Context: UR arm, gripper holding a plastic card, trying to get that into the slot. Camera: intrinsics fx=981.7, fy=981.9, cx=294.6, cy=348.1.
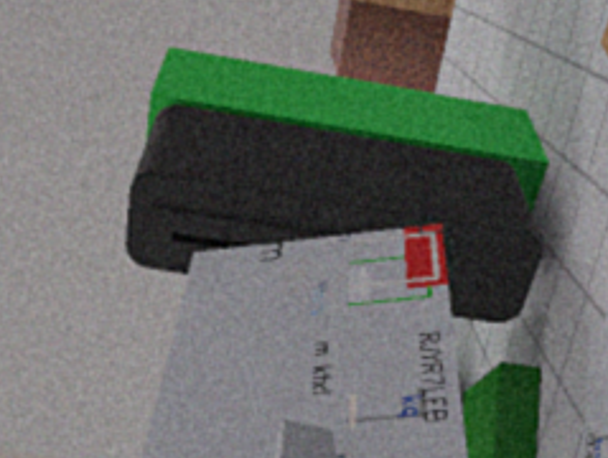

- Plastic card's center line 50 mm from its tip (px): (303, 390)
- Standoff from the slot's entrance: 2.10 cm
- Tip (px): (315, 240)
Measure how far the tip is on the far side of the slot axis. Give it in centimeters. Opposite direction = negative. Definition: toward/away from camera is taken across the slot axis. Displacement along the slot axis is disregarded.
-1.61
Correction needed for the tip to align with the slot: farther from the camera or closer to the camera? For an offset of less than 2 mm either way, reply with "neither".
Farther
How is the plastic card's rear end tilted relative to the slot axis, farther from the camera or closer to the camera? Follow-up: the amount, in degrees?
Farther, 3°
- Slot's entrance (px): (284, 254)
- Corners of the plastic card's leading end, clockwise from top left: (200, 251), (434, 224), (434, 228), (201, 254)
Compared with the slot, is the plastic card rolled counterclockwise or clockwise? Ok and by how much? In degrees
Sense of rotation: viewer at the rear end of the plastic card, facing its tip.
Counterclockwise, 19°
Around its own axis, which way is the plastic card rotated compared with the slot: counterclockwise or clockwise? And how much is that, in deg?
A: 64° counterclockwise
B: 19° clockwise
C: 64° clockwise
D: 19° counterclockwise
D
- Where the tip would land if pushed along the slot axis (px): (316, 196)
